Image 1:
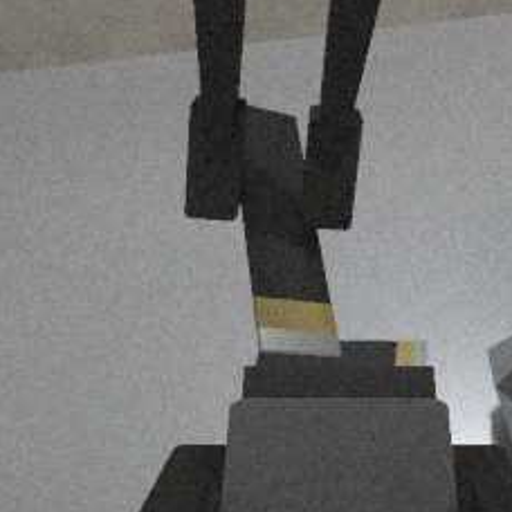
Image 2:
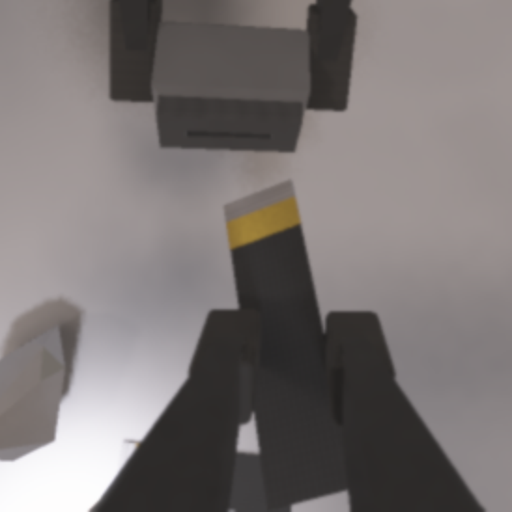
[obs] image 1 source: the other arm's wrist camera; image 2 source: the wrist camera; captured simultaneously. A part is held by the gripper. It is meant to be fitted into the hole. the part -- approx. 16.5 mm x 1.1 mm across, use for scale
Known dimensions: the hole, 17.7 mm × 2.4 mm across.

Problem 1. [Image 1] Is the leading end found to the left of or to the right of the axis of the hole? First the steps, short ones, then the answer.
Leading end at (301, 352), hole at (339, 384)
Gap along the axis ≈ 9.3 mm
Pushed straight in, it lands at (299, 404)
Its miss has a component of 39.1 px left
Scale that way ≈ 5.99 px/mm
Offset = 39.1 / 5.99 = 6.5 mm
Answer: left

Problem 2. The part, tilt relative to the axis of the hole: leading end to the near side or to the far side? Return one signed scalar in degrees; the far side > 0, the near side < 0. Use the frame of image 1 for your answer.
3

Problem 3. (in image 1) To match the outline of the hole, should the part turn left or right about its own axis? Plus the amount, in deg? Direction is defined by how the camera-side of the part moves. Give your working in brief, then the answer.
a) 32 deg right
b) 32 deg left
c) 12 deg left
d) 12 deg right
Across its leading end, its midline runs from (260, 350) to (339, 355)
Matched to the hole, that would run from (255, 360) to (346, 345)
So it's rolled about 32° right
Answer: b

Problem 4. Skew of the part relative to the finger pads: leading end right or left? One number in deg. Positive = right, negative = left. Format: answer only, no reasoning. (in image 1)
12

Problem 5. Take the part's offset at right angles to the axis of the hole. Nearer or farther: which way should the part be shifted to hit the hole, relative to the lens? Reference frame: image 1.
Nearer

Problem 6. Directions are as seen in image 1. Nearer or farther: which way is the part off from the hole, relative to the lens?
Farther

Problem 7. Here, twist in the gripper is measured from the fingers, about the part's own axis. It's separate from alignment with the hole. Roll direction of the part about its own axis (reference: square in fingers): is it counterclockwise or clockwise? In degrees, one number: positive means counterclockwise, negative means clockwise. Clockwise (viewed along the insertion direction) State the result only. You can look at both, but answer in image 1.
26

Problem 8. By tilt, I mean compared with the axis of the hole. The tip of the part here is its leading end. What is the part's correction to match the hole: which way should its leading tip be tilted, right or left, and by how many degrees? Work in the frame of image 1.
Left, 10 degrees

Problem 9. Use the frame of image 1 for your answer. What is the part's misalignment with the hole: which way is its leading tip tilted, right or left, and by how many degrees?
Right, 10 degrees
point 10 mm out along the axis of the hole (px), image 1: (339, 328)
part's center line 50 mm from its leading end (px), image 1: (266, 132)
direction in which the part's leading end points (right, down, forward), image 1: [0.18, 0.79, -0.58]
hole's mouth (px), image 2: (229, 135)
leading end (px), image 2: (257, 193)
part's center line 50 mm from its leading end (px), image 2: (304, 456)
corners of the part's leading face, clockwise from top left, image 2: (223, 205), (290, 179), (292, 180), (225, 206)
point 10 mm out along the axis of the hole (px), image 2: (226, 179)
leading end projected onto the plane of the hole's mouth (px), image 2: (258, 153)

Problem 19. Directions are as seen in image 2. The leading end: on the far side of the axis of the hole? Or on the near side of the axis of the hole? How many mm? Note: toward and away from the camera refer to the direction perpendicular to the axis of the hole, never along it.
far side, 8.5 mm

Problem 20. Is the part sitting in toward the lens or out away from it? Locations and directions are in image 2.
out
